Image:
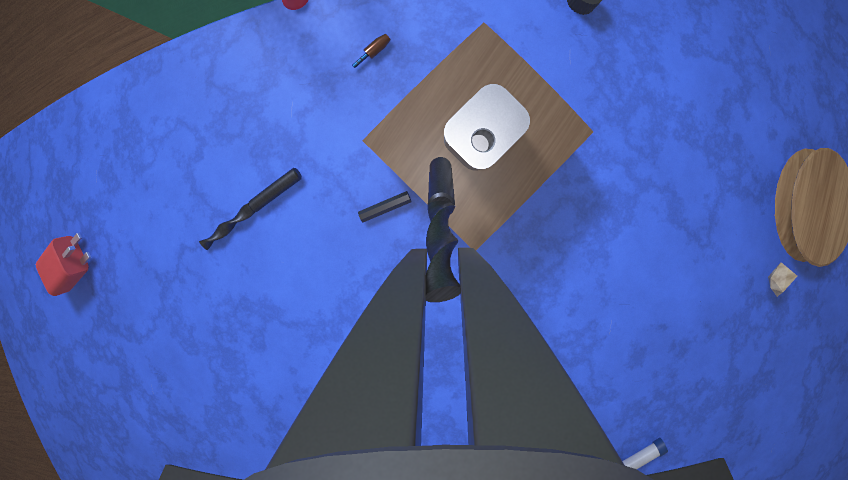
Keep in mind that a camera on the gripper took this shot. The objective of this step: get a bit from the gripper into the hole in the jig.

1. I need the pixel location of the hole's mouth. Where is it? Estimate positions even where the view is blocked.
(483, 140)

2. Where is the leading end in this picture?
(440, 166)

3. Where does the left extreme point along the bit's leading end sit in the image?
(431, 166)

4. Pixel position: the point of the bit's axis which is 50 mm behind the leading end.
(441, 210)

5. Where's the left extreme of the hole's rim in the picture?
(472, 140)

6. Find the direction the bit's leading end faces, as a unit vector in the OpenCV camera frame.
[0.03, -0.49, 0.87]

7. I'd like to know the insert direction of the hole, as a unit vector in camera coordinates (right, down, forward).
[0.04, -0.14, 0.99]

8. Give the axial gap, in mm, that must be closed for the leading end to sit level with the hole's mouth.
Unclear from nearly end-on: roughly 0 to 8 mm. A look from the side would settle it.

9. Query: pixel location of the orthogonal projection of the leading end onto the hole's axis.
(484, 139)

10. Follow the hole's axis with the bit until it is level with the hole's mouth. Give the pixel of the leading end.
(440, 166)

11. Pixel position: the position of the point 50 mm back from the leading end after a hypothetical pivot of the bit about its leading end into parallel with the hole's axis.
(440, 162)

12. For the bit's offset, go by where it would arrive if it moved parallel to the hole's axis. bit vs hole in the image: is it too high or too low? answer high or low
low

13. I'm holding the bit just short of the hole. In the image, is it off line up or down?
down

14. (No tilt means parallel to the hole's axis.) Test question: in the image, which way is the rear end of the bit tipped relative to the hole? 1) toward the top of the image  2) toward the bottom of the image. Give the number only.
2

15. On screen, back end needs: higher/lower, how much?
Higher, 21°

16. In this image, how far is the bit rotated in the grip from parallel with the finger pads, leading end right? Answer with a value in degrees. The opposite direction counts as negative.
0

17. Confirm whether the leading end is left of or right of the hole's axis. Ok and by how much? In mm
left, 21 mm

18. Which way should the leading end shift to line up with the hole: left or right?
right

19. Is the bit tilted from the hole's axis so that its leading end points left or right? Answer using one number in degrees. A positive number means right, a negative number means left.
-1
